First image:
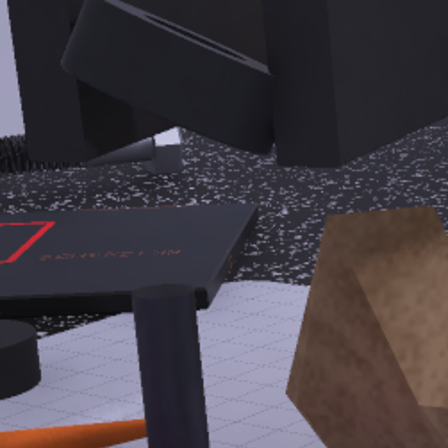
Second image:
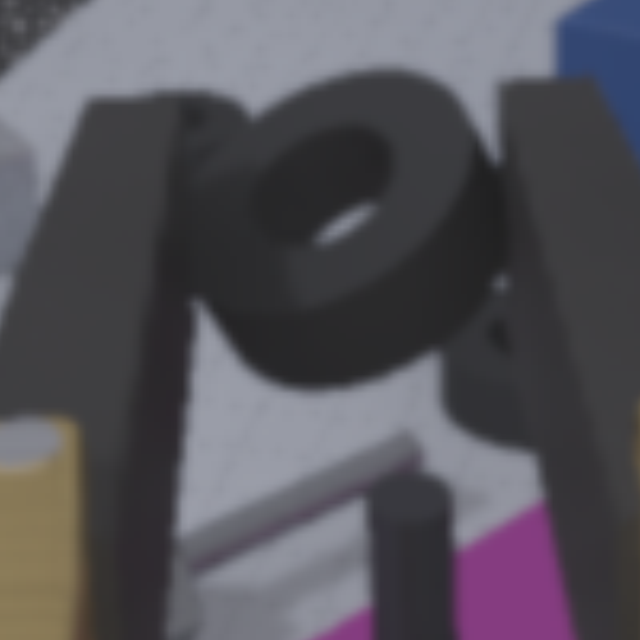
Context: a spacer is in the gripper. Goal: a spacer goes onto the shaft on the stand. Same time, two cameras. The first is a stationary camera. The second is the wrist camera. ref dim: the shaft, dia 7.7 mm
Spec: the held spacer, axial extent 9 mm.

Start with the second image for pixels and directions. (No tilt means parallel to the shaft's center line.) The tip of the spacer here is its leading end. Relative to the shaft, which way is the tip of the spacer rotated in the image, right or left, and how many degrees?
Right, 22 degrees
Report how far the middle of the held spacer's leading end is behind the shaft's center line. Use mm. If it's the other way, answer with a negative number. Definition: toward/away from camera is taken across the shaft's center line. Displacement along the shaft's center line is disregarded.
-0.7
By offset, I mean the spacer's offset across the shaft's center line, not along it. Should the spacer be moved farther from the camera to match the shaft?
Yes
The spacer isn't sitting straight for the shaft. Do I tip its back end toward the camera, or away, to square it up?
Away
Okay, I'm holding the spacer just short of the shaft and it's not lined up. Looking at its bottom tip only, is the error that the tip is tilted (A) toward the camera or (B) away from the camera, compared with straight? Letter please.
B
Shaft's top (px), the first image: (162, 291)
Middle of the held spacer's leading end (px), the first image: (166, 110)
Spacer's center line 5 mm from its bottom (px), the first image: (181, 72)
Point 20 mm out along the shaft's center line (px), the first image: (145, 131)
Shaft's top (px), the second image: (409, 495)
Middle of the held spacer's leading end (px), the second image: (368, 263)
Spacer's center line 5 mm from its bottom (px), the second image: (343, 222)
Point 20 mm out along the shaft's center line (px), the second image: (400, 284)
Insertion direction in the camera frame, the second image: [0.06, 0.97, 0.24]
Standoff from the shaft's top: 22.4 mm
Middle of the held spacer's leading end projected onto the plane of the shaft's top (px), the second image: (379, 500)
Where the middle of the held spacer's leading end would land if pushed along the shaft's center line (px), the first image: (184, 290)
